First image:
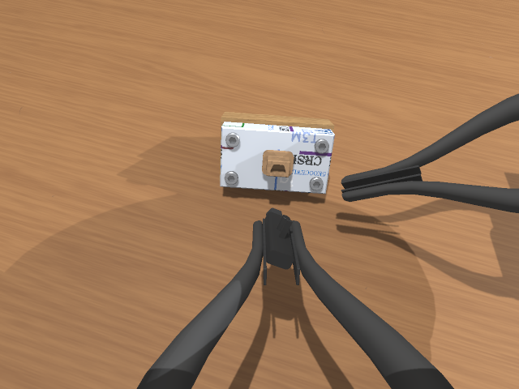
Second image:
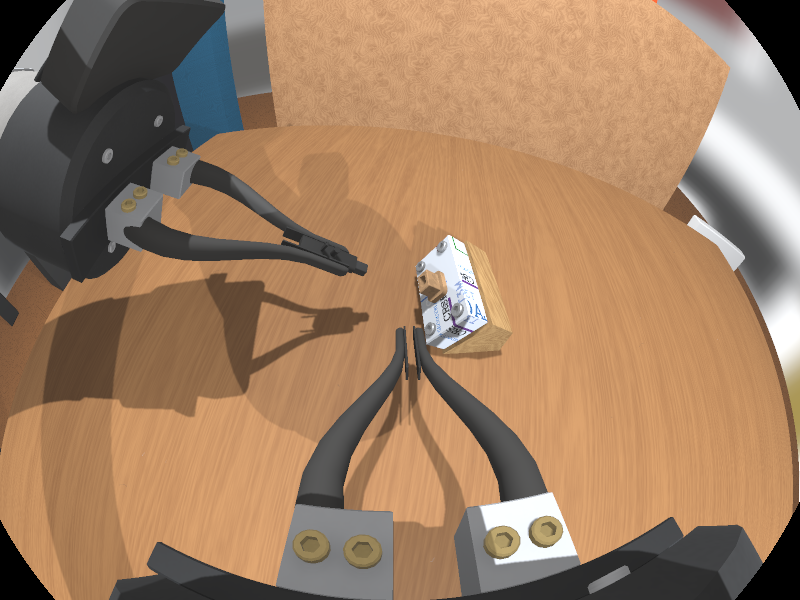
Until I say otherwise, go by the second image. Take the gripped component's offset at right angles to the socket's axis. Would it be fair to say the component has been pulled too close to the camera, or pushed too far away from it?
pushed
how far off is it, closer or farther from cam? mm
farther, 6.8 mm
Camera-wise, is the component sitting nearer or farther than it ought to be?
farther
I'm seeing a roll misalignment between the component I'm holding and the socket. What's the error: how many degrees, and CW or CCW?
18° CW
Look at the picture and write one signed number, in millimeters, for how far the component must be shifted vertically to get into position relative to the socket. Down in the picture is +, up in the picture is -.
-5.5 mm
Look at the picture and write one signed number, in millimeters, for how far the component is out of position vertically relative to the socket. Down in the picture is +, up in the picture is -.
+5.5 mm
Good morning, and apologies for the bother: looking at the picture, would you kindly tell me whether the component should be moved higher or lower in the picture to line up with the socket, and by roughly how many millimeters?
Higher, by 5.5 mm
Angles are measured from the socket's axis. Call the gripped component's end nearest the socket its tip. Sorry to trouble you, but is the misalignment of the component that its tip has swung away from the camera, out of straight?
Yes
